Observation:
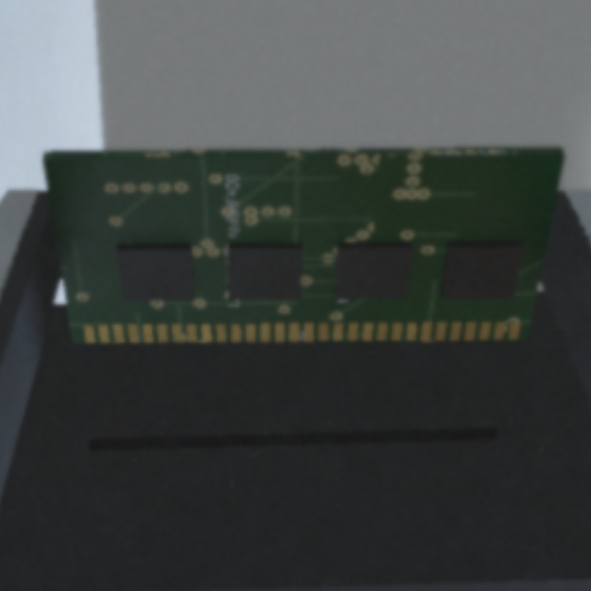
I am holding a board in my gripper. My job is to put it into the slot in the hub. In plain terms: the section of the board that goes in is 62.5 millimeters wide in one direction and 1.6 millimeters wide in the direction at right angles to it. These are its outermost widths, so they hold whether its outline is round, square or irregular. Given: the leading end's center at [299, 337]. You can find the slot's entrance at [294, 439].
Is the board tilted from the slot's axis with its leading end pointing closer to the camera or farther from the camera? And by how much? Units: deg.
3° closer
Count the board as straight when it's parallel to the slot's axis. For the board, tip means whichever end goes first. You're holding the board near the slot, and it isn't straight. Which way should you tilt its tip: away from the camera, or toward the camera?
away
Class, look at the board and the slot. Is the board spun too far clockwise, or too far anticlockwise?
clockwise
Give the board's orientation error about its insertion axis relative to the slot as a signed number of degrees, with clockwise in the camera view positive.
2°
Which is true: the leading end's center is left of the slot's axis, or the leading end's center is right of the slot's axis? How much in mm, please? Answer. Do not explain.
0.1 mm right
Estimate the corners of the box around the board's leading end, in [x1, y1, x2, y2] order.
[80, 331, 519, 344]
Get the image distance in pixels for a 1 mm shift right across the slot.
6.5
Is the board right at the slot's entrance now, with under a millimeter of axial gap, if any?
no
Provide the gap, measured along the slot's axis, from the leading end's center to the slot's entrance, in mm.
25.6
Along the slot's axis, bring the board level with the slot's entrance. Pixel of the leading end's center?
[295, 439]
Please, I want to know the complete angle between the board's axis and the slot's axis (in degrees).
3
